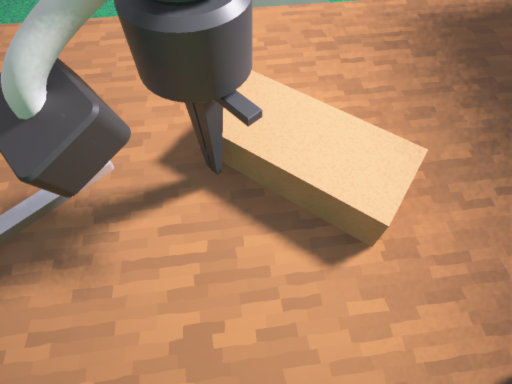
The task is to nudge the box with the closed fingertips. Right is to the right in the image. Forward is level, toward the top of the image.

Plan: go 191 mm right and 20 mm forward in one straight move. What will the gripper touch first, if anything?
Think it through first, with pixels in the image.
Path of the gripper's tip: (214, 169) to (444, 151)
Height above the table: 11 mm to 11 mm
After 18 mm, a finger hits the box at (231, 141).
Answer: The box
